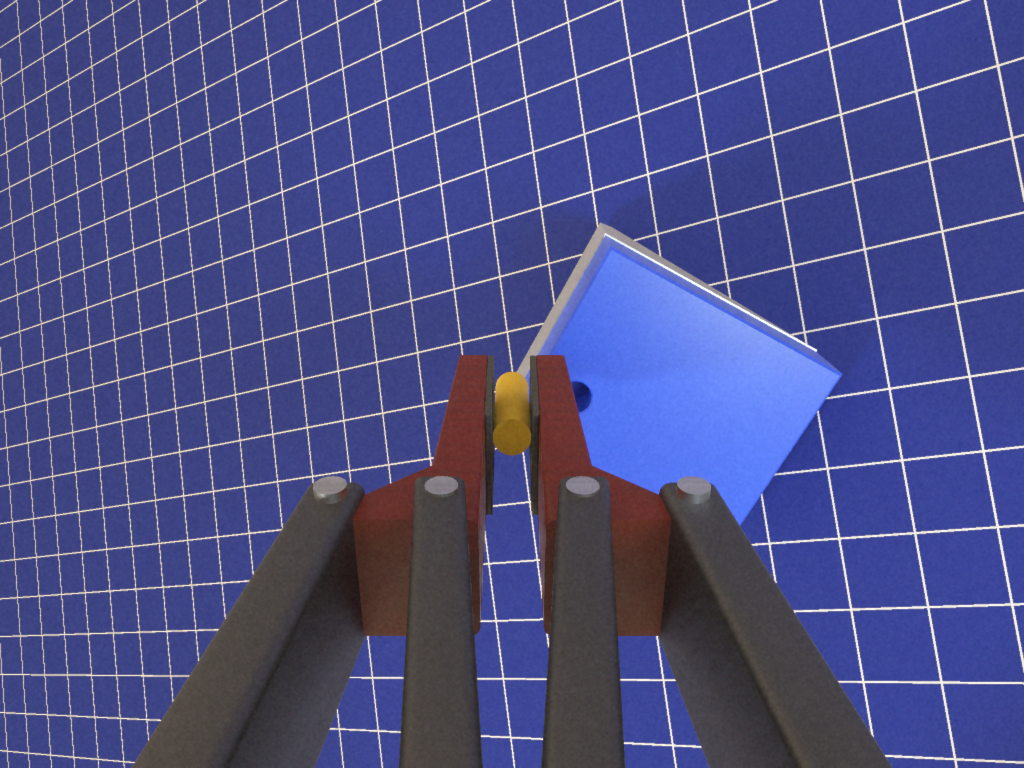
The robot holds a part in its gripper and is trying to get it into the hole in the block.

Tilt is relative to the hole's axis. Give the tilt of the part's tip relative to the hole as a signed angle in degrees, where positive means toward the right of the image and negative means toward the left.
-3°

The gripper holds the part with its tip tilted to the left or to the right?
The tip is tilted to the left.

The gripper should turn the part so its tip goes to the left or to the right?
So the tip goes to the right.

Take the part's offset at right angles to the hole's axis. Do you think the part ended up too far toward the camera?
Yes

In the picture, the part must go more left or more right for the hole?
More right

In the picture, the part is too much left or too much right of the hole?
Too much left

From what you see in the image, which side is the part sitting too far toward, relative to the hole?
The left
